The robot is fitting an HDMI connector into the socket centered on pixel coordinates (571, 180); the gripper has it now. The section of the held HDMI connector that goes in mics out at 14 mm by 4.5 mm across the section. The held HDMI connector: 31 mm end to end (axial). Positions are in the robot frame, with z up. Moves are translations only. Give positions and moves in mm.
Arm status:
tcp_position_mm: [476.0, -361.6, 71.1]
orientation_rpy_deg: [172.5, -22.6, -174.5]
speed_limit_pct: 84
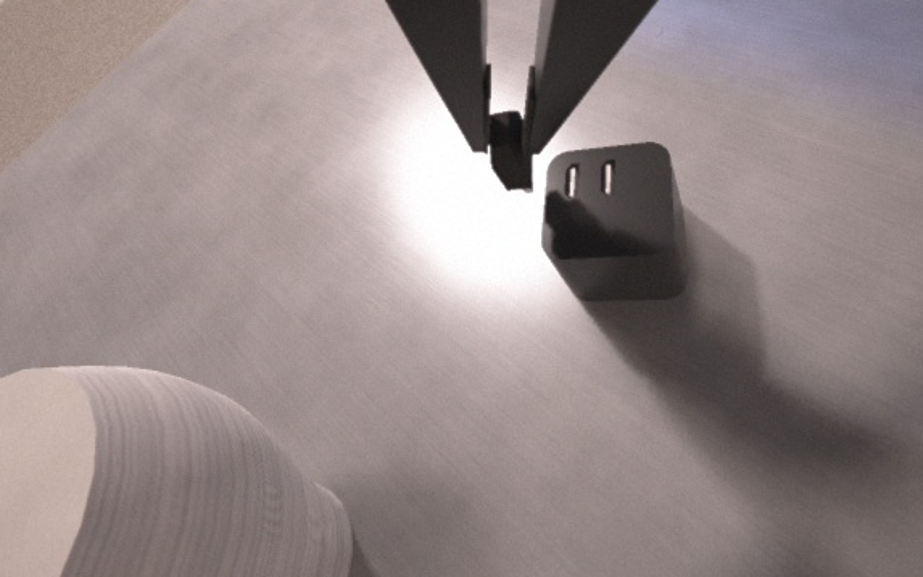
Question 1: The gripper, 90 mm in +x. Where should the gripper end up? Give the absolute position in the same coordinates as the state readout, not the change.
[566.0, -361.6, 71.1]
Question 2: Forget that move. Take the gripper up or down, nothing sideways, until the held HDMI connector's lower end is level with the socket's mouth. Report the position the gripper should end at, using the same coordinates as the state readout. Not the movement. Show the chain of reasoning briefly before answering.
Now at [476.0, -361.6, 71.1]
Move by [0.0, 0.0, -10.0]
x: 476.0 + 0.0 = 476.0
y: -361.6 + 0.0 = -361.6
z: 71.1 - 10.0 = 61.1
So: [476.0, -361.6, 61.1]
